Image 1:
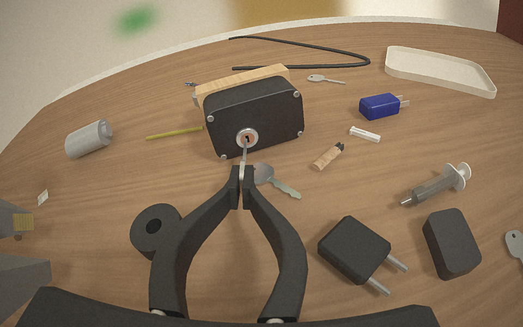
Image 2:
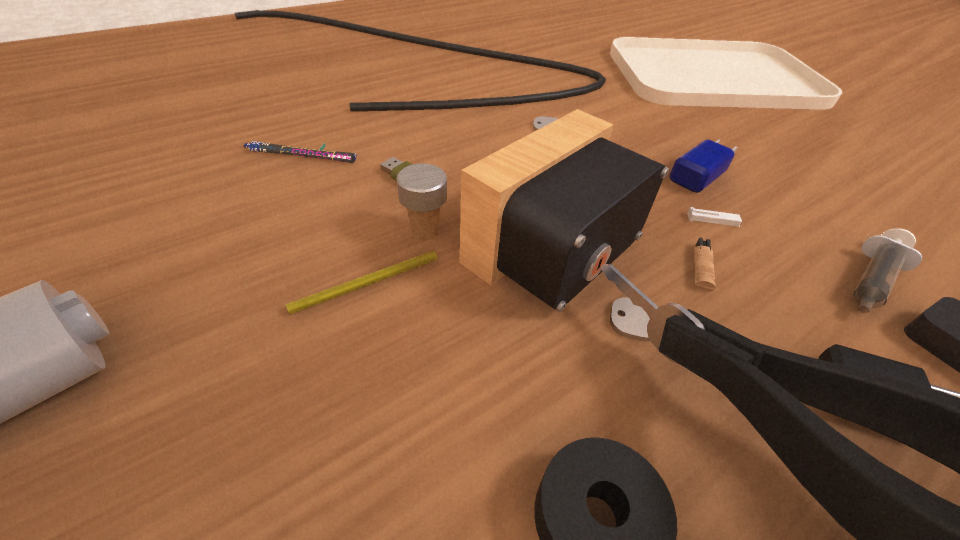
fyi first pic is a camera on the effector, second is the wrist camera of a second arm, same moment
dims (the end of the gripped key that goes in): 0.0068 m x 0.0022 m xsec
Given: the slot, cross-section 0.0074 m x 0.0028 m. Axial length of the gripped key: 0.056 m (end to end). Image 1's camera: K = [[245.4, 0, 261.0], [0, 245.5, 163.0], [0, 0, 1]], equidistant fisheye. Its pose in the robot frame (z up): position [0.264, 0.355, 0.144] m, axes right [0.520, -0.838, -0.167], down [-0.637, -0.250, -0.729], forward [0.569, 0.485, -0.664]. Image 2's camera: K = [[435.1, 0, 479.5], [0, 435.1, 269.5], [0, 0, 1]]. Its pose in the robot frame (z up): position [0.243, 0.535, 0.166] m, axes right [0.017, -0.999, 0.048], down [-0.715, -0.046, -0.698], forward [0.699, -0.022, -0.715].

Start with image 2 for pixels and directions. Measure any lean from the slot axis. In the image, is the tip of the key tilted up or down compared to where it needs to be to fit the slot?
up
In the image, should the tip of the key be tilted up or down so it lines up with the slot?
down
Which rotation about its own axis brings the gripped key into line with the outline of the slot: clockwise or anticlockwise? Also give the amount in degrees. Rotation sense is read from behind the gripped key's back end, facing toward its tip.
Hard to tell from this view: probably between 16.0° clockwise and 17.0° anticlockwise. A closer look or another angle would help.
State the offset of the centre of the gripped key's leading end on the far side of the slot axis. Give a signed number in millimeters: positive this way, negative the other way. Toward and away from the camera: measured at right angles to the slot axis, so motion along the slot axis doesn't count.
-2
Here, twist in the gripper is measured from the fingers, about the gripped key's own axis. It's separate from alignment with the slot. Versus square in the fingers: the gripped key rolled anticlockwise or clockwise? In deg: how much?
Unclear from this view: somewhere between 15.0° clockwise and 17.0° anticlockwise. A closer look or another angle would help.
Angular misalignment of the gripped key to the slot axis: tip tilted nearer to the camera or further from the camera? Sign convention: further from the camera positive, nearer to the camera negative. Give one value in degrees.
+11.4
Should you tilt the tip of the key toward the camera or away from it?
toward
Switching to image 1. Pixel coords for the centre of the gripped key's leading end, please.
(246, 139)
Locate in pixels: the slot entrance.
(247, 139)
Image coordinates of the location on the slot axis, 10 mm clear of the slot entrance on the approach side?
(250, 145)
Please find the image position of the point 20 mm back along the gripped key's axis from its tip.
(244, 154)
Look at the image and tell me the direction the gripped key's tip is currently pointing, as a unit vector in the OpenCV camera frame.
[0.00, -0.67, 0.74]
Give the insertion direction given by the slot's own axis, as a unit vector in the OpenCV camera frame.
[-0.26, -0.62, 0.74]
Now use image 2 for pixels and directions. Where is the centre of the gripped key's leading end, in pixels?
(602, 266)
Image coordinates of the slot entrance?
(599, 264)
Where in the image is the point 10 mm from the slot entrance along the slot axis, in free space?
(617, 274)
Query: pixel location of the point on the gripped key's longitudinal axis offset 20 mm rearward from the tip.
(632, 294)
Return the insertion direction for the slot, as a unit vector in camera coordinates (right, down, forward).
[-0.72, -0.52, 0.46]
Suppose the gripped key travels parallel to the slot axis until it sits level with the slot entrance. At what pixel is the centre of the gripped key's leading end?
(598, 263)
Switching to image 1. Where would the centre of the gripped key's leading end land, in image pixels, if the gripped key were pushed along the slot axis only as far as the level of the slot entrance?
(245, 138)
